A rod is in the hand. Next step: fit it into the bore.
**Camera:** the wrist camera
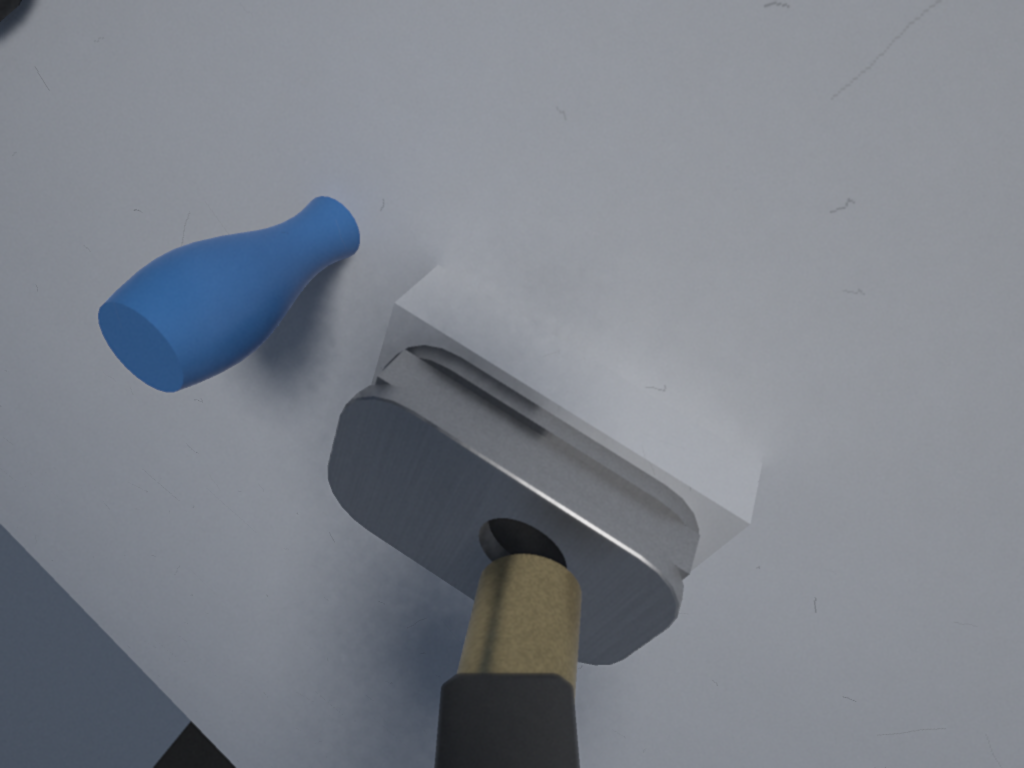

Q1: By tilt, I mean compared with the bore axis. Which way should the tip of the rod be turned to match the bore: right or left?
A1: Right
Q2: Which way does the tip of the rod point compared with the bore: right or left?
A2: Left
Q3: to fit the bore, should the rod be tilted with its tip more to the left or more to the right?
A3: right
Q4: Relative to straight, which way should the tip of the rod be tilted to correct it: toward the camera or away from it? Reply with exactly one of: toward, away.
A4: toward
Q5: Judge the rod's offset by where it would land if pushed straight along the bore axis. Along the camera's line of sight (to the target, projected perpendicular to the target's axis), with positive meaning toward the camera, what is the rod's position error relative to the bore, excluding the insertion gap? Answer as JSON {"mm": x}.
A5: {"mm": 6.3}
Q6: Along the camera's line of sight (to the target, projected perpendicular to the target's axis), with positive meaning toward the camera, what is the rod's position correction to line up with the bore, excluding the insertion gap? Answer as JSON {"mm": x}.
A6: {"mm": -6.3}
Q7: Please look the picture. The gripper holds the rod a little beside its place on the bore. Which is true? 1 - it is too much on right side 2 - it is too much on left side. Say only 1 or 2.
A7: 1
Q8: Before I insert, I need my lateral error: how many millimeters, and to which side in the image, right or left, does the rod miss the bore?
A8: 3.9 mm, right
